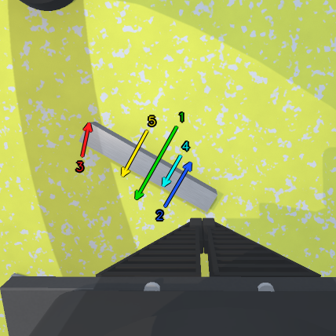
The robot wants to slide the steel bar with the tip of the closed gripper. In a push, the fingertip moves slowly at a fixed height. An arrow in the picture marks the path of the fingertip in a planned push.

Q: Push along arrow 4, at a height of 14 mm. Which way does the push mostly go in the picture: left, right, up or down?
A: down

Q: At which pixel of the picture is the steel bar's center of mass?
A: [150, 166]

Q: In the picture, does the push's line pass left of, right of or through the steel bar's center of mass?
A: Right of it

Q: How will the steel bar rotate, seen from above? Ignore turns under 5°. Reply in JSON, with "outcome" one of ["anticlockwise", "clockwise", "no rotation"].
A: {"outcome": "clockwise"}
